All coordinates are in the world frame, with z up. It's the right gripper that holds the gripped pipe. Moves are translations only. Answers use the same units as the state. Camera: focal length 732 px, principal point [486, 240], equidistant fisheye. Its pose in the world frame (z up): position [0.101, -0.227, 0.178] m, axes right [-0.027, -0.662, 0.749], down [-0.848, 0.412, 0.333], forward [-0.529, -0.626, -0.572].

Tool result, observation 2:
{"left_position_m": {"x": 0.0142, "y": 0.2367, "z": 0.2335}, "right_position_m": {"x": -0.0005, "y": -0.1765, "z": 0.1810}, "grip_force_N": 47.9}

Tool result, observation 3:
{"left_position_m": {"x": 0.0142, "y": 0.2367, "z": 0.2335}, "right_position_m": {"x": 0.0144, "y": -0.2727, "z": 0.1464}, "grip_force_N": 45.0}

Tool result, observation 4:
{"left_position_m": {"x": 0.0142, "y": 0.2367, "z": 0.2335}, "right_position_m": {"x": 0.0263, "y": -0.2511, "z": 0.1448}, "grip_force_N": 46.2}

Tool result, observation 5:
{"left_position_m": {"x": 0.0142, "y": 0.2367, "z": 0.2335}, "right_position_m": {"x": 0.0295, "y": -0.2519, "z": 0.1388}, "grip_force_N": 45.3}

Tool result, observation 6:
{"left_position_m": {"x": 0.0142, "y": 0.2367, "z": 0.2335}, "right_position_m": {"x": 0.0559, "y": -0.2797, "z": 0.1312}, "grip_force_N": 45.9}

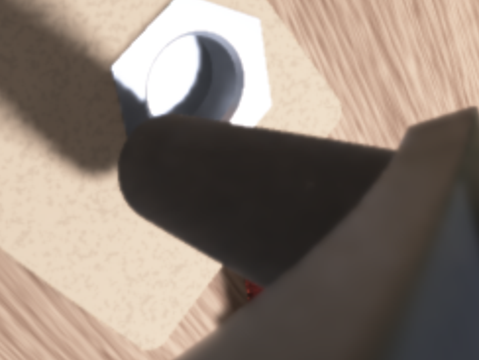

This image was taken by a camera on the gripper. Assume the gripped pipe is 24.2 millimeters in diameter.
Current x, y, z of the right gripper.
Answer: {"x": 0.0559, "y": -0.2797, "z": 0.1312}

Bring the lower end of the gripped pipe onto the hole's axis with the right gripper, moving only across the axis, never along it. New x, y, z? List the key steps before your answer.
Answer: Now at {"x": 0.0559, "y": -0.2797, "z": 0.1312}
Move by {"x": 0.0099, "y": -0.0178, "z": 0.0000}
x: 0.0559 + 0.0099 = 0.0658
y: -0.2797 - 0.0178 = -0.2975
z: 0.1312 + 0.0000 = 0.1312
So: {"x": 0.0658, "y": -0.2975, "z": 0.1312}
